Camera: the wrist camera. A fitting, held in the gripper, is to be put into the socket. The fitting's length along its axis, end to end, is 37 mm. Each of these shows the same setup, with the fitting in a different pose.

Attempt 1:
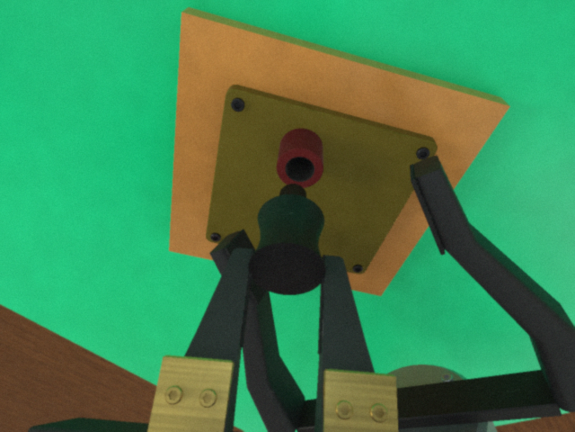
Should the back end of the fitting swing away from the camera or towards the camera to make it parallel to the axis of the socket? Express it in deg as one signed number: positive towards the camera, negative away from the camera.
0.0
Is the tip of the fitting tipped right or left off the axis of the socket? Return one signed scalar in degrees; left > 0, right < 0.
0.0
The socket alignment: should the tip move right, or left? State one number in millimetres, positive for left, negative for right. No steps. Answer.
-1.8
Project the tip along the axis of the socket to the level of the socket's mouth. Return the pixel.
(294, 172)

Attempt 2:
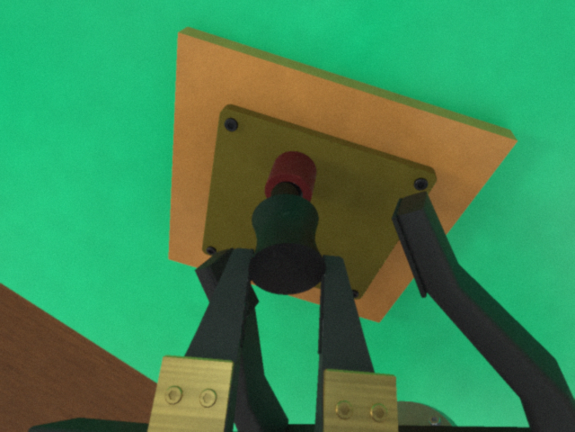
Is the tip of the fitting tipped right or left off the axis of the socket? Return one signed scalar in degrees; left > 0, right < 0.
11.4
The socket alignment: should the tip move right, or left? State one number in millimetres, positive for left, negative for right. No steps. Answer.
-1.5
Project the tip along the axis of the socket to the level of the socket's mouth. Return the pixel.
(286, 184)

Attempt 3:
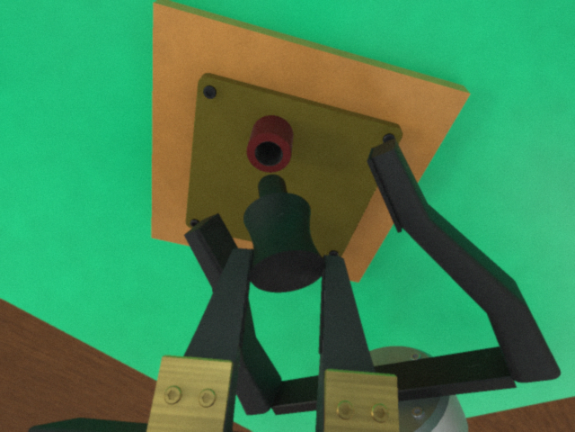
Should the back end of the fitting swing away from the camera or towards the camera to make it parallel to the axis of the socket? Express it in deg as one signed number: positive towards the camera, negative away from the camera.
7.2
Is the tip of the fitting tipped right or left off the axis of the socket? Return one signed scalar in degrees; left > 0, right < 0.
14.2
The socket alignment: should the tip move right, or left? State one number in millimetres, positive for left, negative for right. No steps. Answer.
2.8
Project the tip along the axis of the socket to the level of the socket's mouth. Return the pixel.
(276, 149)

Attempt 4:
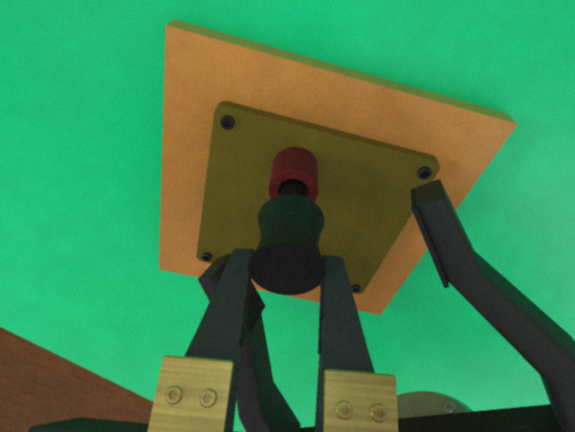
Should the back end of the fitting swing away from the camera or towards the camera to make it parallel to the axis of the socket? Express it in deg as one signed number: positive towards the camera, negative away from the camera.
0.0
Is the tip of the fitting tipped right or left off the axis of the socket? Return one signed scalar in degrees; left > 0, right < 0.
0.0
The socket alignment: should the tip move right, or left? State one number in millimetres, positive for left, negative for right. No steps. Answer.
0.0
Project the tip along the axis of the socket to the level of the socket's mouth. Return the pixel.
(293, 191)

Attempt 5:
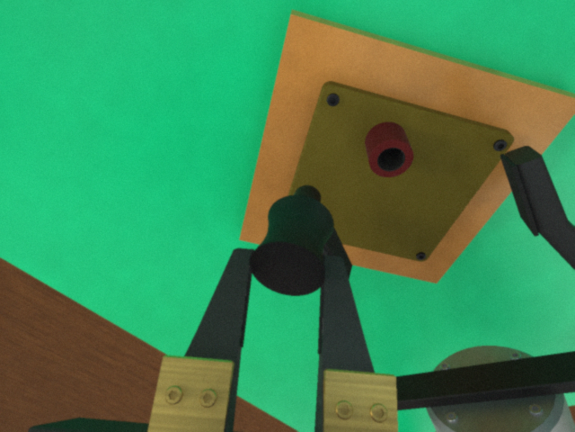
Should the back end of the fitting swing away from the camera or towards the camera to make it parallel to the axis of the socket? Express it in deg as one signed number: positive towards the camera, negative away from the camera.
-2.4
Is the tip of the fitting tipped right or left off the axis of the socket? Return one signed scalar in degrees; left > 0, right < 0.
-8.2
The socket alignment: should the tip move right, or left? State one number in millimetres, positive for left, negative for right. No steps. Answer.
-33.4
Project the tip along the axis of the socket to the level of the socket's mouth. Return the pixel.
(309, 154)

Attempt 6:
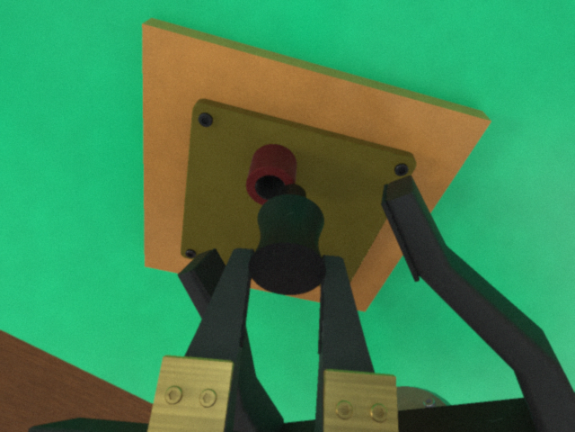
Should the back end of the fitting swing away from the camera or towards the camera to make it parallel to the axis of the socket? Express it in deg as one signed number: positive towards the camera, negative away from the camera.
-0.1
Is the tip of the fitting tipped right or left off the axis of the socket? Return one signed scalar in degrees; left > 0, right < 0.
0.1
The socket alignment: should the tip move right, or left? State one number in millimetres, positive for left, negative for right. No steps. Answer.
8.5
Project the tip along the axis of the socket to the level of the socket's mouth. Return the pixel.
(293, 188)

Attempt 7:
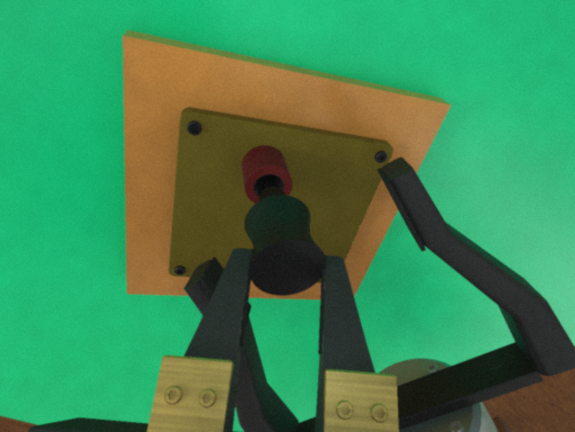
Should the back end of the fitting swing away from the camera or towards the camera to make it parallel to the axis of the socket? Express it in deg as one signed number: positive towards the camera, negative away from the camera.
-0.3
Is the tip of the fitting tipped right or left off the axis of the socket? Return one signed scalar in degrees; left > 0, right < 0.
-0.3
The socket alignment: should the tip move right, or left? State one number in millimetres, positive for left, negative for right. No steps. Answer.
0.2
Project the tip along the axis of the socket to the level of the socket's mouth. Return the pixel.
(269, 186)
